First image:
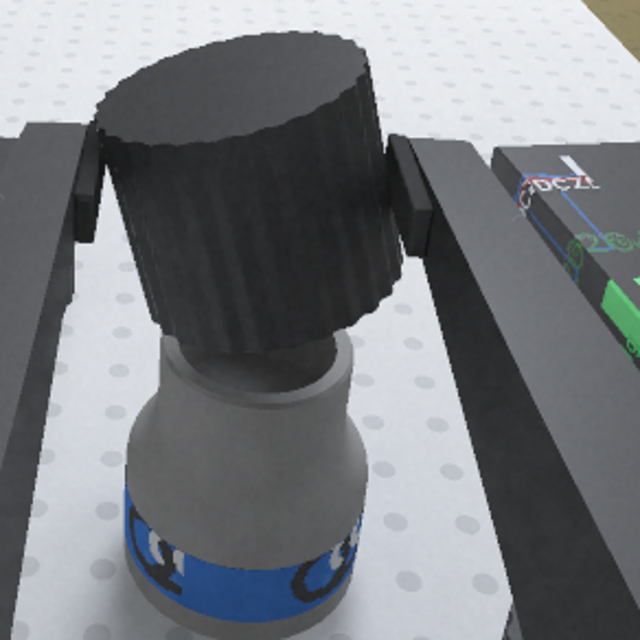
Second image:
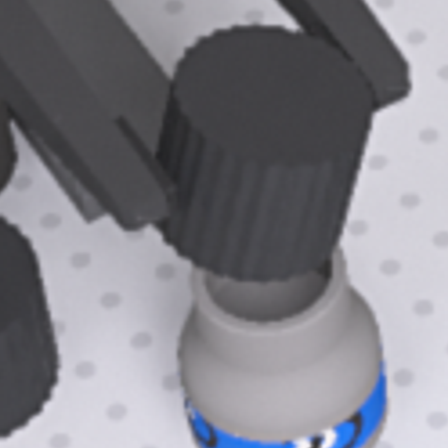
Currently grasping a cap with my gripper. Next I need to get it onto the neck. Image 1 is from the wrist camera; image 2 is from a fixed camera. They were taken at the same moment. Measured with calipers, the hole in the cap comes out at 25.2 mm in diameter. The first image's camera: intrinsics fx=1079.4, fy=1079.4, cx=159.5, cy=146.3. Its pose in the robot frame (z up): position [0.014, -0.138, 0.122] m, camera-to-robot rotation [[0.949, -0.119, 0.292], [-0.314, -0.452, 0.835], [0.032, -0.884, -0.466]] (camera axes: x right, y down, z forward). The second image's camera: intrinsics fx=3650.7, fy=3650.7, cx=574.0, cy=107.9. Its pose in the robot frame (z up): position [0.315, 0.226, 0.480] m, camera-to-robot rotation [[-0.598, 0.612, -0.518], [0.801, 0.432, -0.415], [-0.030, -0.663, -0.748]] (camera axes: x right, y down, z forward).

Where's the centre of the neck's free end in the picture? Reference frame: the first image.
[257, 340]

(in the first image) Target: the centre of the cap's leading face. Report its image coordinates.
[272, 276]

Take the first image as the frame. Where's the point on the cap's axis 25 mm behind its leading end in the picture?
[228, 84]

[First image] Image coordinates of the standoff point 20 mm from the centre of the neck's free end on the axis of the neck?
[269, 205]

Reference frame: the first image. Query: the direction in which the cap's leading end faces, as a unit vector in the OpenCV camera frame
[0.24, 0.89, 0.39]

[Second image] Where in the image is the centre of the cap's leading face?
[245, 210]

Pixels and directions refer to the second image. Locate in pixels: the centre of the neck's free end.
[268, 271]

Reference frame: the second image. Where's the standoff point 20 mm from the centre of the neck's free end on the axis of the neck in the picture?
[256, 189]

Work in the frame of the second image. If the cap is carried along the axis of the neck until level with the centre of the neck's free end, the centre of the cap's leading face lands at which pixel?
[253, 260]

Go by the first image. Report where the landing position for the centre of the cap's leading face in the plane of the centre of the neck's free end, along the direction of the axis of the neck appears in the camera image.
[264, 357]

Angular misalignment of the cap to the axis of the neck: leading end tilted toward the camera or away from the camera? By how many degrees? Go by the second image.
toward, 3°

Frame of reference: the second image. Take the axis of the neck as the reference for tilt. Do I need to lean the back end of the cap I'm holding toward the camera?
Yes.

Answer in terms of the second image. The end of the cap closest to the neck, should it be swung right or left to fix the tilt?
It should be swung right.

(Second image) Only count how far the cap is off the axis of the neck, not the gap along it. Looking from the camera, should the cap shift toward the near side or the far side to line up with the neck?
Near side

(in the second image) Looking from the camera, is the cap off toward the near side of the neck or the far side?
Far side

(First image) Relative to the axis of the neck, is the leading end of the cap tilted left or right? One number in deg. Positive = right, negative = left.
16

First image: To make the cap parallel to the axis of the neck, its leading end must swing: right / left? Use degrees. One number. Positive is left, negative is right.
16
